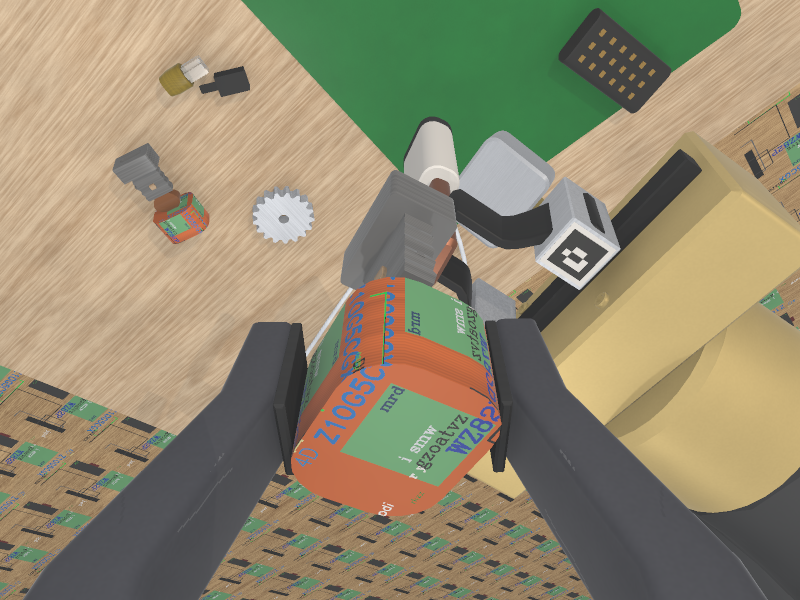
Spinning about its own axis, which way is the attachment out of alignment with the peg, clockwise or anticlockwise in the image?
It's out clockwise.

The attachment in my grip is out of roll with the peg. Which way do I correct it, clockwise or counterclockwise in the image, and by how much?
Counterclockwise, by 5°.

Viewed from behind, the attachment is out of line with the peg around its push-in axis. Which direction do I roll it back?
Counterclockwise

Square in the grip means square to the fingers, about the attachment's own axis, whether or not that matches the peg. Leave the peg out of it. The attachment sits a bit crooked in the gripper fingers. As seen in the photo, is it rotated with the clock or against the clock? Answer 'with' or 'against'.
with

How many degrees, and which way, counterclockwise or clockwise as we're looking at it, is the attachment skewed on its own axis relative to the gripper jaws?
30 degrees clockwise

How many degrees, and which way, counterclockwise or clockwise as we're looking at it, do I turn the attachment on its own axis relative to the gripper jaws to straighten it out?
30 degrees counterclockwise

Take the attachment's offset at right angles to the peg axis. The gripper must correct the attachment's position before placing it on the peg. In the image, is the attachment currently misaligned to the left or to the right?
To the left

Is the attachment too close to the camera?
Yes.

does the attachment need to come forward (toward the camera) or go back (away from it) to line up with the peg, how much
back, 13.8 mm

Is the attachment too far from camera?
No
